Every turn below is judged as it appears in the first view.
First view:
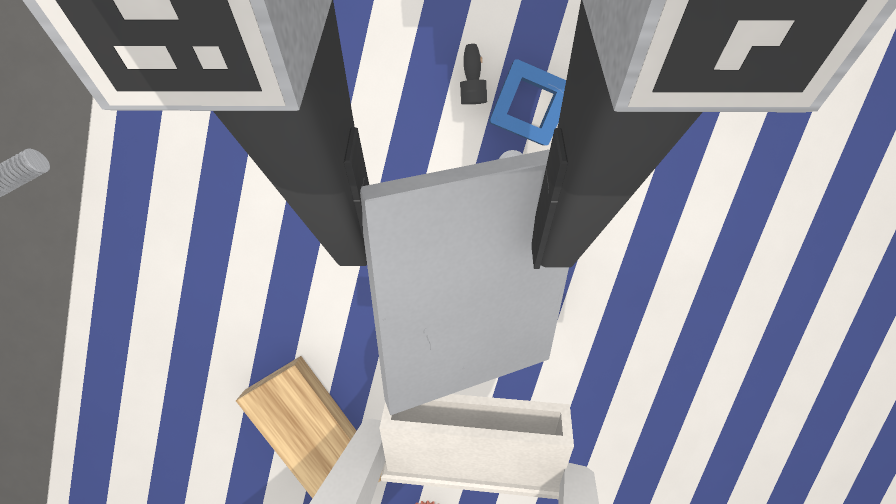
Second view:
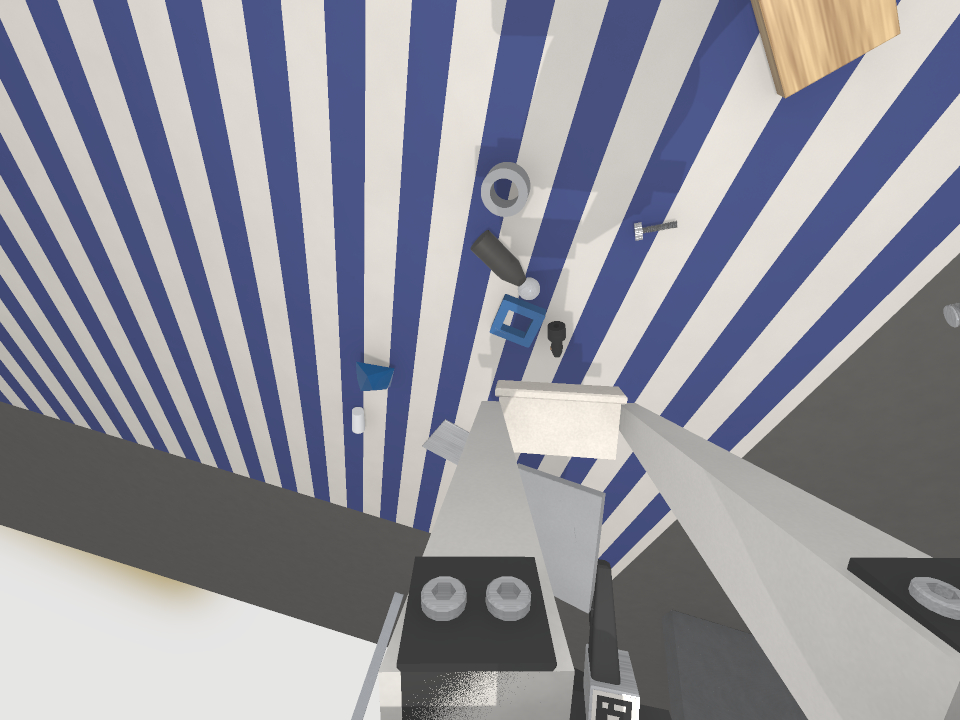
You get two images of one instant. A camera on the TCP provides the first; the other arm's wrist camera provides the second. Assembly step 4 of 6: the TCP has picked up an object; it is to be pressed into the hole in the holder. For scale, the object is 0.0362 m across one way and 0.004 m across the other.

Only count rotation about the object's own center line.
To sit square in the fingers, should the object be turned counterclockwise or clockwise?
Clockwise
